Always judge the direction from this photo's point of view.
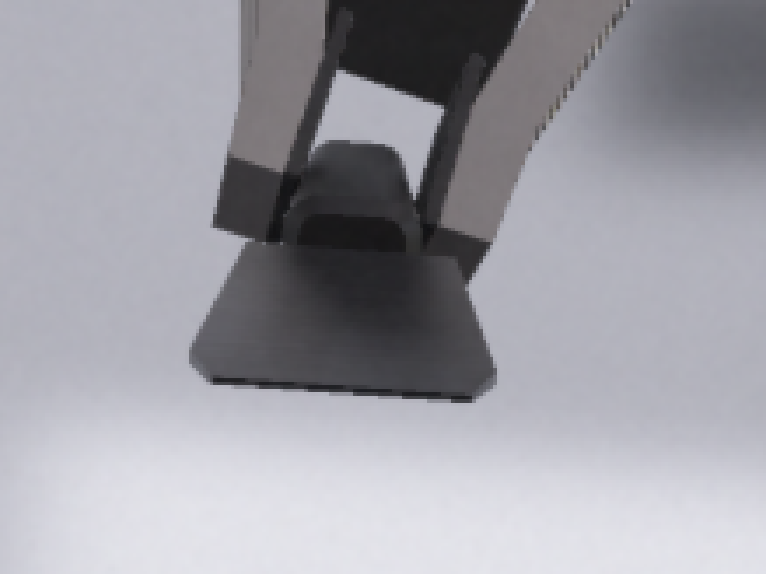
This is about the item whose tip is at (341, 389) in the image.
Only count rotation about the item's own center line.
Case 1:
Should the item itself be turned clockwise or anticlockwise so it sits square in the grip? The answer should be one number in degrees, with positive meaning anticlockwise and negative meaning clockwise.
-14.1

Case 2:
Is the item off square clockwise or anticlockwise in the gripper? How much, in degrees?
14.1° anticlockwise
